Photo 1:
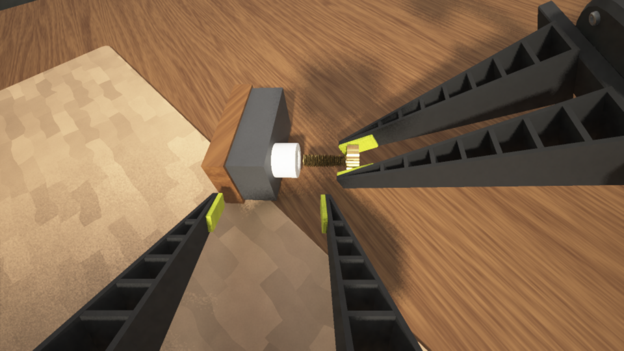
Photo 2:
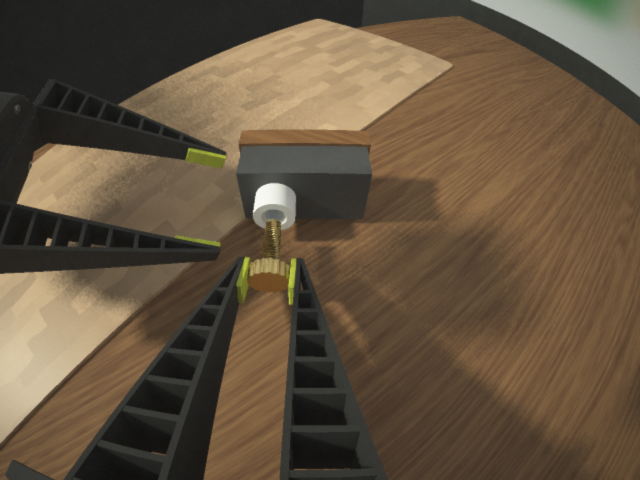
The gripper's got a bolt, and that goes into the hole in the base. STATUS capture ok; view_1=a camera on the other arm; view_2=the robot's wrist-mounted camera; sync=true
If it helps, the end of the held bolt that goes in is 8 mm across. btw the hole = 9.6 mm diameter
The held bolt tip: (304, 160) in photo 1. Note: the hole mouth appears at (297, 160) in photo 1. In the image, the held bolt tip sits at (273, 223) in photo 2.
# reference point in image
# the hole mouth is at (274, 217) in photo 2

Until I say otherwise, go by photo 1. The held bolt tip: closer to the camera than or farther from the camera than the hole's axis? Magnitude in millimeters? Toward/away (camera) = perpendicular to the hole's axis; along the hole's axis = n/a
0.0 mm

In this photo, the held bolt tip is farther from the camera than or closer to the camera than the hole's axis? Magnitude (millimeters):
0.0 mm

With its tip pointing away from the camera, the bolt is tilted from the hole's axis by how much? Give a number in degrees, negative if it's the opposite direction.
0

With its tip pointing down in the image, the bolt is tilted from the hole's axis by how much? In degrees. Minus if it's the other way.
0

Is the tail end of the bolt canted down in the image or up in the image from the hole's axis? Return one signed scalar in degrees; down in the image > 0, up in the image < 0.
0

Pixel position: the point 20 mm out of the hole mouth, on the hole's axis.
(330, 160)

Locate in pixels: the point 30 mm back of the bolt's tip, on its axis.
(353, 161)

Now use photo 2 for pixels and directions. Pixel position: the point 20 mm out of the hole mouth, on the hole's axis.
(271, 251)

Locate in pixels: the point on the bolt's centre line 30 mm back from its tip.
(269, 277)

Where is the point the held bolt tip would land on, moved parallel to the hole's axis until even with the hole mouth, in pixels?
(274, 217)

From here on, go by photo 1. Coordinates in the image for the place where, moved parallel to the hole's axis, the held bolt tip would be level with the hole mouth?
(297, 160)

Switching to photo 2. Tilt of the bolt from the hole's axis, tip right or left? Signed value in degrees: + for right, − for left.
0

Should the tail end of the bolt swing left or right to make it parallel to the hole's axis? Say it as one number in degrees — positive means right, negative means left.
0
